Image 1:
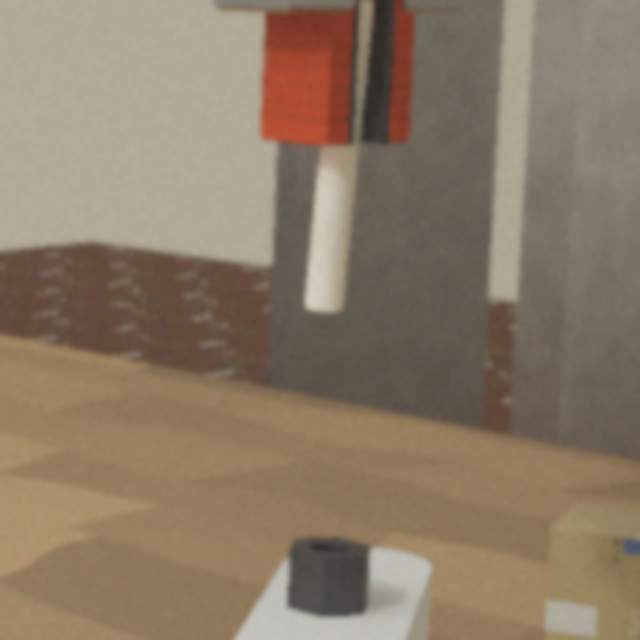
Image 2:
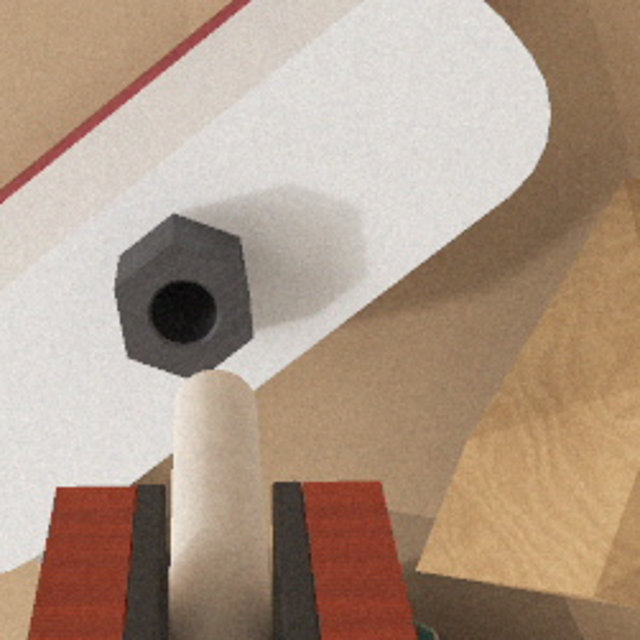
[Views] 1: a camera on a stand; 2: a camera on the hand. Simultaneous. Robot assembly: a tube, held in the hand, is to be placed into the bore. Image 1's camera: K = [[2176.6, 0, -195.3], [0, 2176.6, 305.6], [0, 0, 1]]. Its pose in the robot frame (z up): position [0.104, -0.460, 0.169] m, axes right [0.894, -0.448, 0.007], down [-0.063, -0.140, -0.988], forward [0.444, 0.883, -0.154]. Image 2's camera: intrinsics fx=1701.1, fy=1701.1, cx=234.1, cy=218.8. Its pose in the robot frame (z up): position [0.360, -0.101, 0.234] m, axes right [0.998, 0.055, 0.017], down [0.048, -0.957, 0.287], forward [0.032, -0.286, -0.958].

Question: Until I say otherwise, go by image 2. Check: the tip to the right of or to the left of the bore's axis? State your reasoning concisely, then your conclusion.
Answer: Tip at x=215, y=406, bore at x=184, y=313
Gap along the axis ≈ 42.5 mm
Pushed straight in, it lands at x=213, y=245
Its miss has a component of 28.2 px right
Scale that way ≈ 9.62 px/mm
Offset = 28.2 / 9.62 = 2.9 mm
So: right
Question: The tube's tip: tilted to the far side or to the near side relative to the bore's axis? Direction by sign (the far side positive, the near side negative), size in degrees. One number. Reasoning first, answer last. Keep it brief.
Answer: Tip at x=215, y=406
30 mm back along its center line: x=220, y=625
If it were straight, that would be at x=218, y=594
The difference has a component of 31.1 px to the far side
At about 14.2 px/mm, that's 31.1 / 14.2 = 2.2 mm
Its rear end leans asin(2.2 / 30) = 4° that way, so its tip points to the near side
So: -4
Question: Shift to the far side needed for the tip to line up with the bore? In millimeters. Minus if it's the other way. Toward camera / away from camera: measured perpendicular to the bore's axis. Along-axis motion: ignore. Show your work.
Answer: Image 2: tip at x=215, y=406, bore at x=184, y=313
Image 1: tip at x=323, y=307, bore at x=330, y=546
Let g be the gap along the axis, d the offset away from image 2's camera, and s the offset to the right in image 2
s ≈ 2.9 mm
In image 2 it looks 7.3 mm out along the axis: 0.34 g + 0.94 d - 0.02 s = 7.3
In image 1 it looks 43.0 mm out along the axis: 0.97 g - 0.19 d + 0.17 s = 43.0
Solving: g = 42.4 mm, d = -7.5 mm
So: +7.5
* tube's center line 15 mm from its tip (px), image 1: x=331, y=225
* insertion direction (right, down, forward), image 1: [-0.01, 0.99, 0.15]
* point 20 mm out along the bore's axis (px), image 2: x=181, y=386
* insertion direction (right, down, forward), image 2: [-0.02, -0.29, 0.96]
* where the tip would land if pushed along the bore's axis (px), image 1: x=313, y=535
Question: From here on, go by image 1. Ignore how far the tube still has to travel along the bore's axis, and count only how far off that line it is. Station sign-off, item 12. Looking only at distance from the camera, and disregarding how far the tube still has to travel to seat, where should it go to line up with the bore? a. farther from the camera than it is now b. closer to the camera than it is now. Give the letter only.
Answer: b
